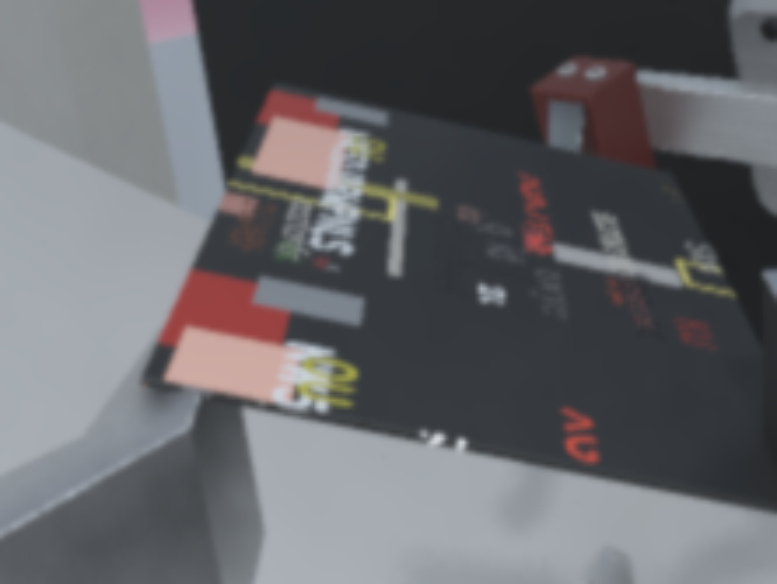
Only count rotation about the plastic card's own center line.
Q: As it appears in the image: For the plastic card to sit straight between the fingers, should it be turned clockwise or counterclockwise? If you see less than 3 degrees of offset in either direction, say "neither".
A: counterclockwise
